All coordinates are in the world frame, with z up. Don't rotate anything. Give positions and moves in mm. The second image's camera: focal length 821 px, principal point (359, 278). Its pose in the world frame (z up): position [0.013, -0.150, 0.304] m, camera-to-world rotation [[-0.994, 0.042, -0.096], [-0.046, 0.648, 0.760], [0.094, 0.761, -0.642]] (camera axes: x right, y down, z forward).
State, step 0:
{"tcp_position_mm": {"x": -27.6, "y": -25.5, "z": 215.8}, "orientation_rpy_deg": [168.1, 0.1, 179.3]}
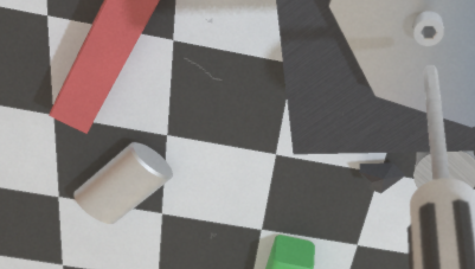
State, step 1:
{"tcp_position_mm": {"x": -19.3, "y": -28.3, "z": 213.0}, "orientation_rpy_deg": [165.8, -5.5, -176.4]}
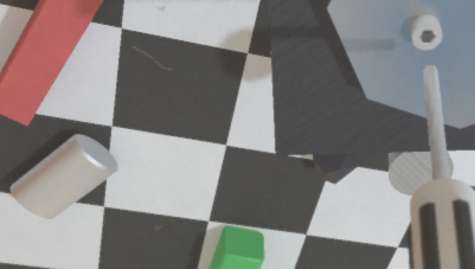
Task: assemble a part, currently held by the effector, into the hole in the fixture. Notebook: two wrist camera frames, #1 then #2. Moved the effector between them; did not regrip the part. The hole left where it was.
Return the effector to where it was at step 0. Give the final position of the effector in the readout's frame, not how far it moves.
{"x": -27.6, "y": -25.5, "z": 215.8}
